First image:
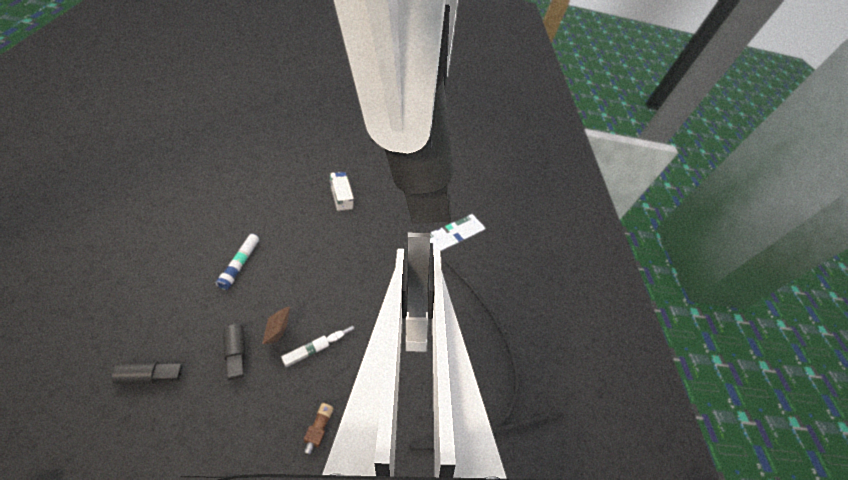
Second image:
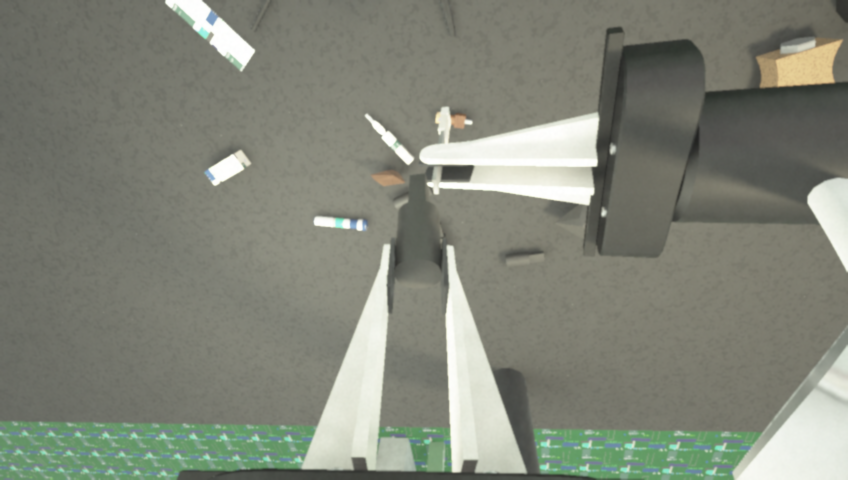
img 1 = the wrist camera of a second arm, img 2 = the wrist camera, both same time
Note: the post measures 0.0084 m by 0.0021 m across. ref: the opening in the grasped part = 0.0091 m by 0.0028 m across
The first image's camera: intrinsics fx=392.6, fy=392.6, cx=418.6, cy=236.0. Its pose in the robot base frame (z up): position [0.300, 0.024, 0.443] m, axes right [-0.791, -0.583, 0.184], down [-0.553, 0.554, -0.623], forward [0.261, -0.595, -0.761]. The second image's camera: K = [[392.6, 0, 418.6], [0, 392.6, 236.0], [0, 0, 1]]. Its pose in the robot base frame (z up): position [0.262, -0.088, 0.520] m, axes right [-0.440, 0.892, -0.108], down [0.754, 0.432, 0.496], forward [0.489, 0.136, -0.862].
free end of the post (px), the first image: (419, 234)
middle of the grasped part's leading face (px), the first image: (431, 214)
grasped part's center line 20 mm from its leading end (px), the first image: (424, 177)
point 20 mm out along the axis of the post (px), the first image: (420, 195)
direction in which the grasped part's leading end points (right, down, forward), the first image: [0.15, 0.60, 0.78]
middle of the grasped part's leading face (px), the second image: (419, 184)
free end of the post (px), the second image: (435, 187)
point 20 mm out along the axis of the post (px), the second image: (431, 209)
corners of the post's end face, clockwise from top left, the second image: (431, 180), (436, 180), (438, 193), (434, 194)
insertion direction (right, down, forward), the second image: [0.11, -0.64, 0.76]
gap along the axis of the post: 3.8 mm
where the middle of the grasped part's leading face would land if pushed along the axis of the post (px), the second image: (420, 180)
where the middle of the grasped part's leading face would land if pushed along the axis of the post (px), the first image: (431, 221)
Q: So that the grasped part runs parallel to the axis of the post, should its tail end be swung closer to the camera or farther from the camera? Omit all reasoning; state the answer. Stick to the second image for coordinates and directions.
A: closer
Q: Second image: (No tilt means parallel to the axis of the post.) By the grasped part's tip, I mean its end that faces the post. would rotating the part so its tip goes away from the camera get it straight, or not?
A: yes
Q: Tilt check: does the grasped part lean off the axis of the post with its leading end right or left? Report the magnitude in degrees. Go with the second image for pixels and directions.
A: 7° left
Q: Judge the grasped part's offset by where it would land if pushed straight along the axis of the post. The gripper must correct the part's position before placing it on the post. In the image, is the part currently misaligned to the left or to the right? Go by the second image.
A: To the left
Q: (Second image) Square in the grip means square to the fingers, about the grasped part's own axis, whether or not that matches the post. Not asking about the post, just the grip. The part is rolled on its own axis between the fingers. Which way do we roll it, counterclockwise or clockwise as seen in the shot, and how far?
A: Clockwise, 10°
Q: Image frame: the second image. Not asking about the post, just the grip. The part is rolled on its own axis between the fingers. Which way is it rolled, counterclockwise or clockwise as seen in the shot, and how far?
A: Counterclockwise, 10°
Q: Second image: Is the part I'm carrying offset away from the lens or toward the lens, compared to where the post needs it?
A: It's offset toward the lens.
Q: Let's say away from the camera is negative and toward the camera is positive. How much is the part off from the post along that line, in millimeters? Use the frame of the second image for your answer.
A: +2.2 mm
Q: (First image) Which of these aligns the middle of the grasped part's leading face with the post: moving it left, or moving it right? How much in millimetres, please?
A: 4.4 mm left
